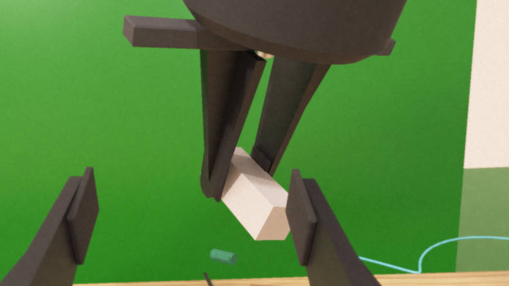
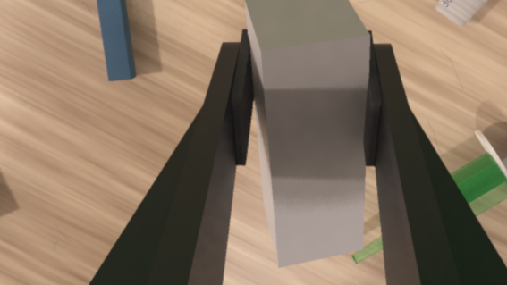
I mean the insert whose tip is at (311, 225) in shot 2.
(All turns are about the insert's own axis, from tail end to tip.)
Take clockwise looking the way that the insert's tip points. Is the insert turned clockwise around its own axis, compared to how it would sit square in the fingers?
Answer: No
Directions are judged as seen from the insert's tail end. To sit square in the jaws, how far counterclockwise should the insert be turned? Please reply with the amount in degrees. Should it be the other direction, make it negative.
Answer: -13
